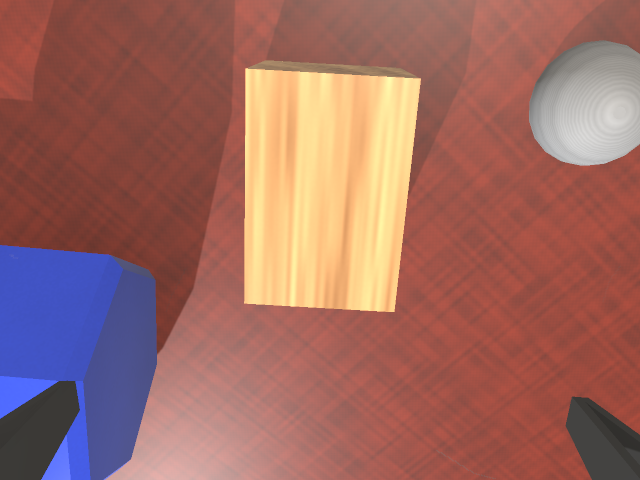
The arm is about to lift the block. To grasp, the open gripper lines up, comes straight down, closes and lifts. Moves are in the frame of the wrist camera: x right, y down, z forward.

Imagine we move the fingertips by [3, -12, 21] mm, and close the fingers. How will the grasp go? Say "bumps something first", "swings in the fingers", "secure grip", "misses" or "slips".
misses
